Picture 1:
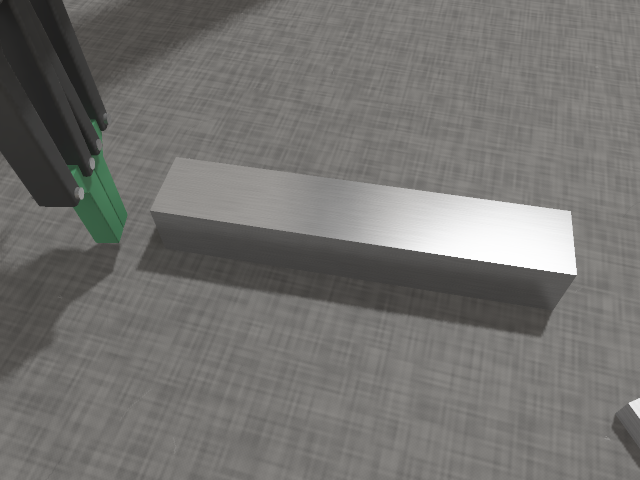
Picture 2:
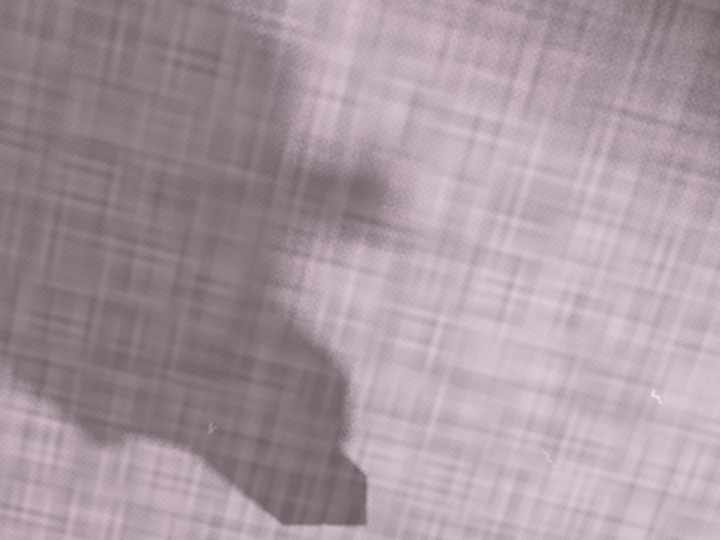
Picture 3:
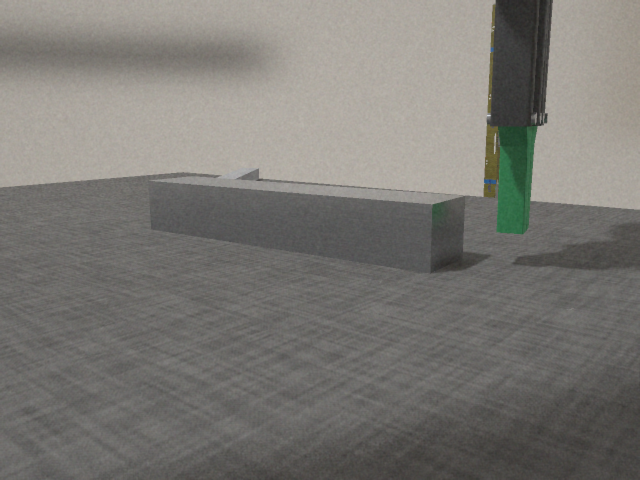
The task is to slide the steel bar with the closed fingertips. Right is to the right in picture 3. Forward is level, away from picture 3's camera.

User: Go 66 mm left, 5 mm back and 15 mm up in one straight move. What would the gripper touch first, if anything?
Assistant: The steel bar
